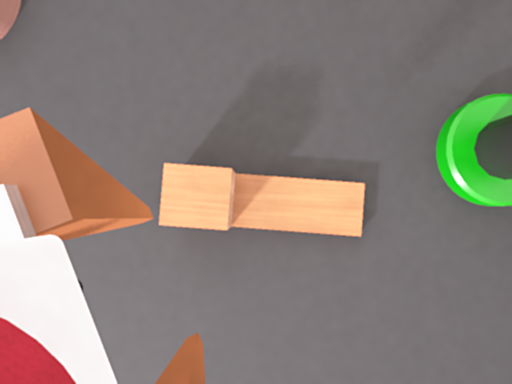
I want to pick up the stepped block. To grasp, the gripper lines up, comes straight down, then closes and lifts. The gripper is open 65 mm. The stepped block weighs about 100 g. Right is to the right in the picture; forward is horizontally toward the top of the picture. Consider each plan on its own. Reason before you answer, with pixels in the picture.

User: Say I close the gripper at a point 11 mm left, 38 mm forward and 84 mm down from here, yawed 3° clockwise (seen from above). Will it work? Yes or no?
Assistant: Open fingertips: [168, 164] and [195, 246]
Their height above the table: 32 mm
Way in: clear.
The fingers overlap it by 24 mm from their tips.
Width at the pads: 47 mm
Once gripped, the pads press on it about 10° from head-on.
Weight: about 100 g
Center of mass: [234, 199], 42 mm horizontally from the middle of where it's gripped
The pads can hold that.
Answer: Yes

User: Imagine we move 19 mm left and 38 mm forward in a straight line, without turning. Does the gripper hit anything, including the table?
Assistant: Path of the gripper's tip: [170, 277] to [135, 206]
Height above the table: 116 mm to 116 mm
Nothing is in the way.
Answer: No

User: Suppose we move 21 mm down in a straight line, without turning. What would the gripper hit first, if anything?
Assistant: Path of the gripper's tip: [170, 277] to [178, 270]
Height above the table: 116 mm to 95 mm
Nothing is in the way.
Answer: Nothing
